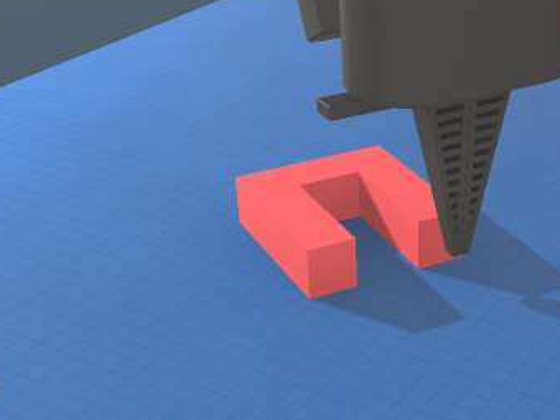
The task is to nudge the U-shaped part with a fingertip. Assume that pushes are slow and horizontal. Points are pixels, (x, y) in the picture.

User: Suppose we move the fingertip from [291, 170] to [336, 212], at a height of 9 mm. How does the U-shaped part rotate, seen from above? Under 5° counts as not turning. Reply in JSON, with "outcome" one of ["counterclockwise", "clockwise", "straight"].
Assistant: {"outcome": "straight"}
